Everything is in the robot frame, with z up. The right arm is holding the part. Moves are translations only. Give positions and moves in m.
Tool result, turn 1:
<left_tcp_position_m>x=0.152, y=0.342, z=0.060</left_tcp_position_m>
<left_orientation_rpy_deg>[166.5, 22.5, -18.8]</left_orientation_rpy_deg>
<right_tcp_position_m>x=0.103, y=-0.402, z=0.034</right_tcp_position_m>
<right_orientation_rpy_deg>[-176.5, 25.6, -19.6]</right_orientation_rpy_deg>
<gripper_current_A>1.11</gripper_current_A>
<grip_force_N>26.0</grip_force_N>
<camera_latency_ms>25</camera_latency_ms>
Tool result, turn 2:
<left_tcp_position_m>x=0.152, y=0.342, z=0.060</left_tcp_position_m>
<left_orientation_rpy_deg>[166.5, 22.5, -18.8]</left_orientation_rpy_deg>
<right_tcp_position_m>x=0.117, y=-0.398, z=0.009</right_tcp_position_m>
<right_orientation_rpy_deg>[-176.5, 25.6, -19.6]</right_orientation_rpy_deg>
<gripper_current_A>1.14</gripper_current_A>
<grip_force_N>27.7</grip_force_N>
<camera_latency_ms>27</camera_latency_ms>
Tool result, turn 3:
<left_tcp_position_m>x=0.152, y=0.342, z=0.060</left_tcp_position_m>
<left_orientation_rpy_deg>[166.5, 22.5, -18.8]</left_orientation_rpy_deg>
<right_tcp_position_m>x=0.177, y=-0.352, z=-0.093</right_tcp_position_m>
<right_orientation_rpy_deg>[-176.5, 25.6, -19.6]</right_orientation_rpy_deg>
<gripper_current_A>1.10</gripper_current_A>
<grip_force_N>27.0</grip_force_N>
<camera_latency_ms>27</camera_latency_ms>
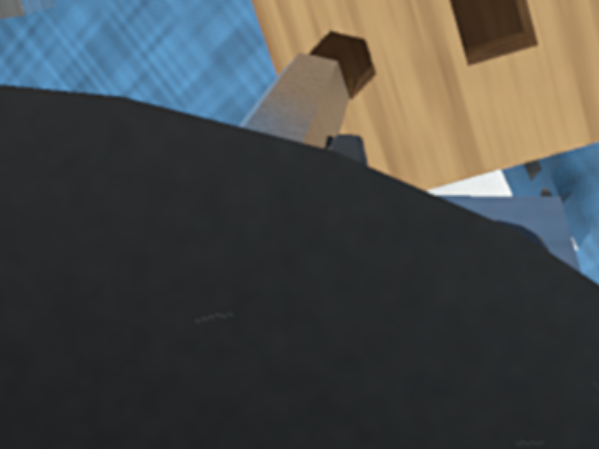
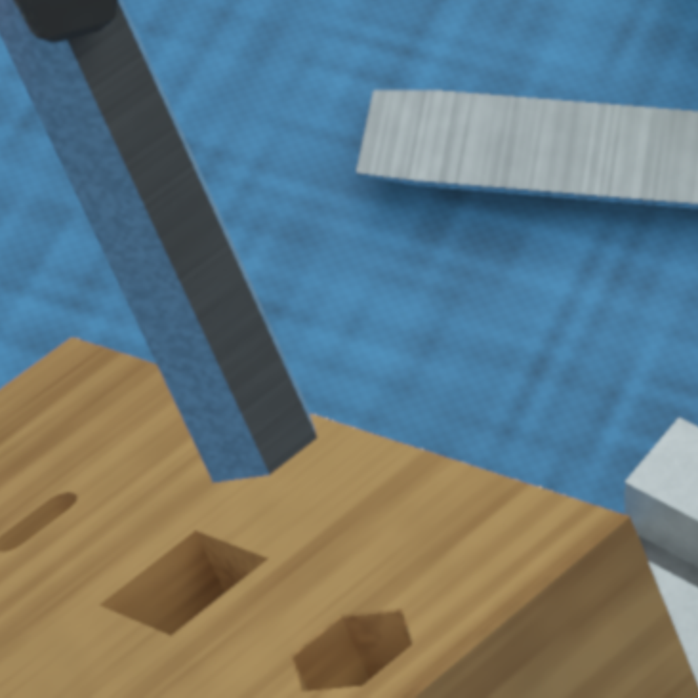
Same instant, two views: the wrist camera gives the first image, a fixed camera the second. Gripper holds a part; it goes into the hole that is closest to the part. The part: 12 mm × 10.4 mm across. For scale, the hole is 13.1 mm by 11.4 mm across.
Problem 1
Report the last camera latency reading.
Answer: 27 ms
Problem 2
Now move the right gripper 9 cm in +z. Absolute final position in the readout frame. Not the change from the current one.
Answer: x=0.177, y=-0.352, z=-0.003
